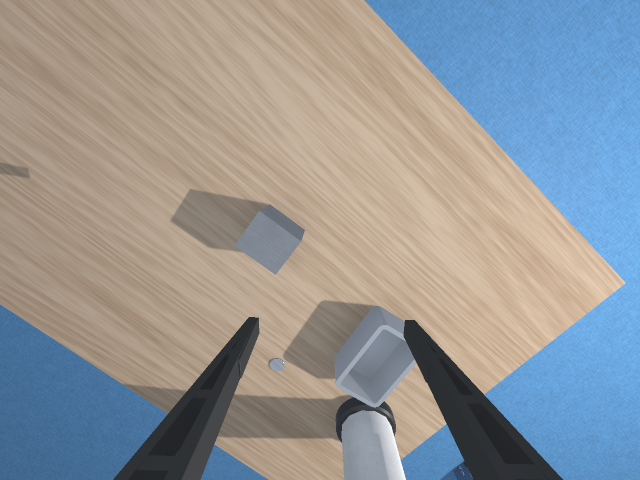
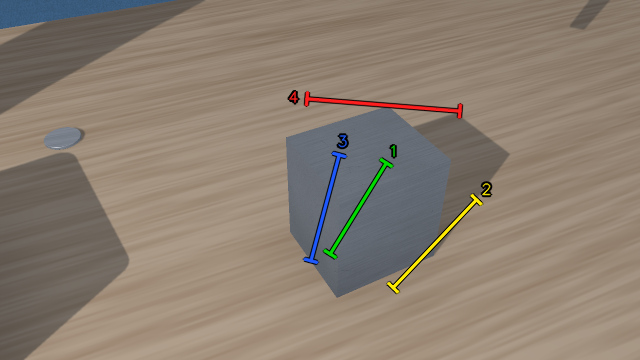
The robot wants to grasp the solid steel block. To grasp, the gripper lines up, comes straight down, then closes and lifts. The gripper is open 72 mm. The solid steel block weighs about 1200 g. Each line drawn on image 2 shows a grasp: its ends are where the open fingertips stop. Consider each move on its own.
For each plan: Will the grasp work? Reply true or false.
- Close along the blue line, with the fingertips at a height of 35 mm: false
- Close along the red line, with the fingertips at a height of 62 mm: false
